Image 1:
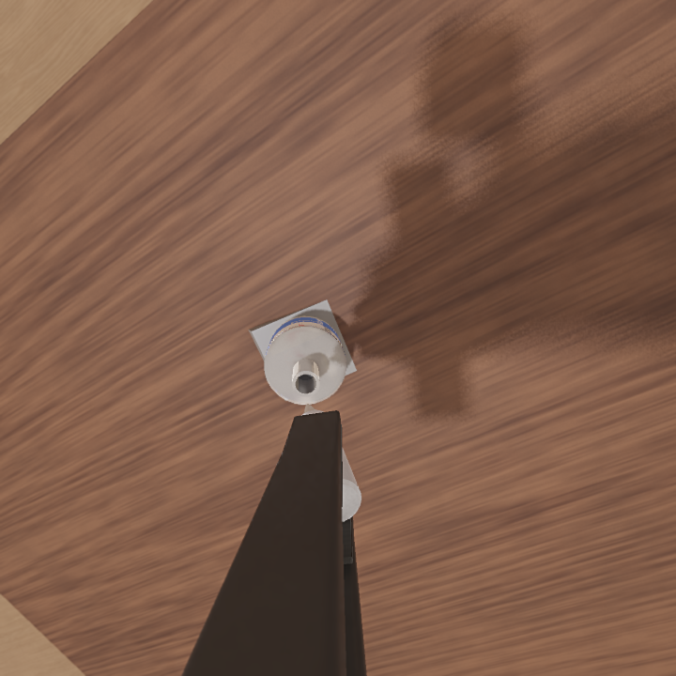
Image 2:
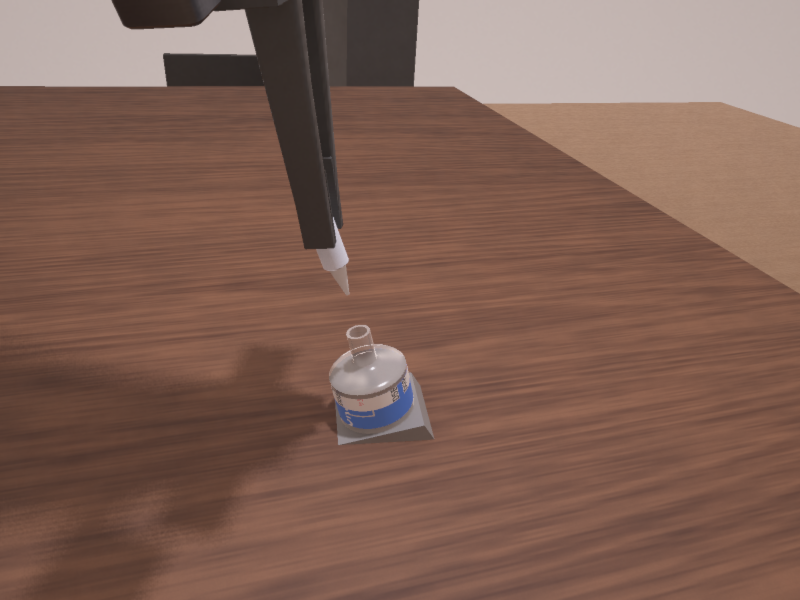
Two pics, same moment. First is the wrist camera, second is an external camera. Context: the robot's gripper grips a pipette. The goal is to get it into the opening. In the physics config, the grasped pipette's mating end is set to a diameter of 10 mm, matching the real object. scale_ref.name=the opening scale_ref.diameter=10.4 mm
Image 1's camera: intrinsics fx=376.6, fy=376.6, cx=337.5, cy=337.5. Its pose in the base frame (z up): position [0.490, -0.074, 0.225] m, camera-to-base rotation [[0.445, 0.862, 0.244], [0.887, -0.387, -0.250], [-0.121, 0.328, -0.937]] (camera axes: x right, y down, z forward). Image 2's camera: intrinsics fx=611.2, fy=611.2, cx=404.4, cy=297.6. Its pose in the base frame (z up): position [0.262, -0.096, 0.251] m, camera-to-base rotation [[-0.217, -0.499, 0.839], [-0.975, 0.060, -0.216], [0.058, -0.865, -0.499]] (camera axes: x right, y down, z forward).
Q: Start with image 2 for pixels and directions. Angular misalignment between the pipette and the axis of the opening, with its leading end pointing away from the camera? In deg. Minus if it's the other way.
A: -3
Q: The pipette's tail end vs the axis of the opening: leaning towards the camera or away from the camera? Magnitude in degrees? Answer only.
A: away, 3°
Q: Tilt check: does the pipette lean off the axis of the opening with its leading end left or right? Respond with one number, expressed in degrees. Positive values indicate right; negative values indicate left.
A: 6
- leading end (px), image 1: (307, 405)
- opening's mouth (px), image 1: (305, 383)
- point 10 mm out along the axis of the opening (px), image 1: (305, 391)
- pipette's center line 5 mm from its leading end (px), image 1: (309, 410)
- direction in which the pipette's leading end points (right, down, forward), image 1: [-0.20, -0.24, 0.95]
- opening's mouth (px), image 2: (358, 331)
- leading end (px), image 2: (347, 294)
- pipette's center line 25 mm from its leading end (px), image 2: (332, 254)
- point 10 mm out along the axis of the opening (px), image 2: (354, 317)
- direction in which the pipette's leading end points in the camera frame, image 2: [0.27, 0.83, 0.49]
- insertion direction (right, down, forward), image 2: [0.16, 0.84, 0.52]
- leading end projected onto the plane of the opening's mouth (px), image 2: (357, 331)
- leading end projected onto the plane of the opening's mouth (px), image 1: (307, 384)
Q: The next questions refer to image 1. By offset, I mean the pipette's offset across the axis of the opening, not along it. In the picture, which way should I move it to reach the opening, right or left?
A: left
